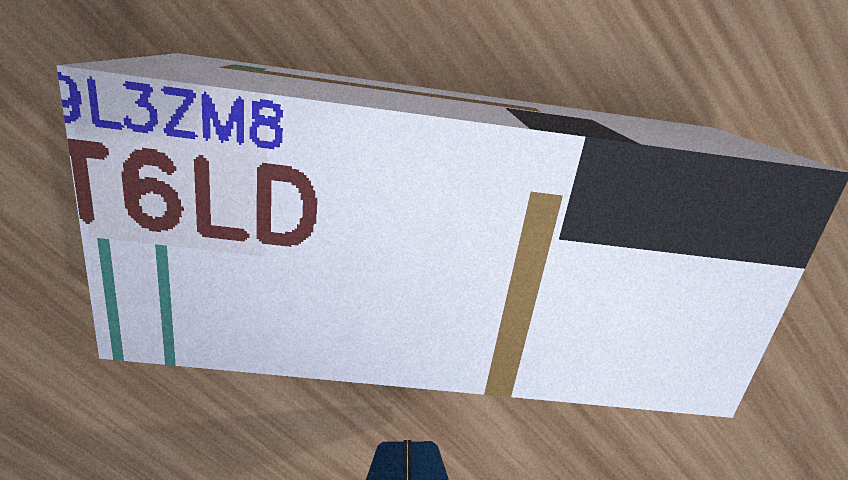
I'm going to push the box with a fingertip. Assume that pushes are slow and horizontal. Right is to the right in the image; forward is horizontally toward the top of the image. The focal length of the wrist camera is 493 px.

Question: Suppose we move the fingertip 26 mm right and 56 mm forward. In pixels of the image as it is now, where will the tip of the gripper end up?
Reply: (537, 224)

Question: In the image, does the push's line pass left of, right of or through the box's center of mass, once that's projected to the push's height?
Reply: Right of it

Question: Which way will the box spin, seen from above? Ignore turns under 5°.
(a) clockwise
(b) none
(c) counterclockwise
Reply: c
